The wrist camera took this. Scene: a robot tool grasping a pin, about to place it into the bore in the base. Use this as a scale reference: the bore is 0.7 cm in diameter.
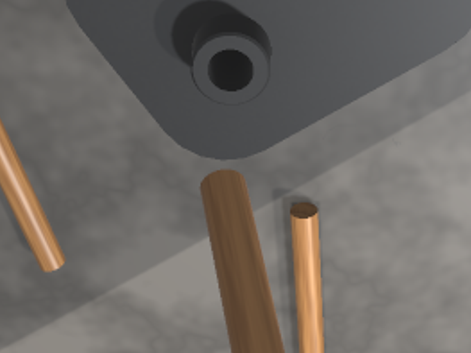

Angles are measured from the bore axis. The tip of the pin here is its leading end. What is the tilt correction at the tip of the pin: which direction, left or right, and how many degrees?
Right, 11.1°
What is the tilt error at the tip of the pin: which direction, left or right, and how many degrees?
Left, 11.1°
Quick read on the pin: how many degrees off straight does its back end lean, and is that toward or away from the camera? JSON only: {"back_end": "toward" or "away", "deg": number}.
{"back_end": "away", "deg": 11.2}
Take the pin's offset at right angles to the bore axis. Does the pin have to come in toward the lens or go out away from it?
out
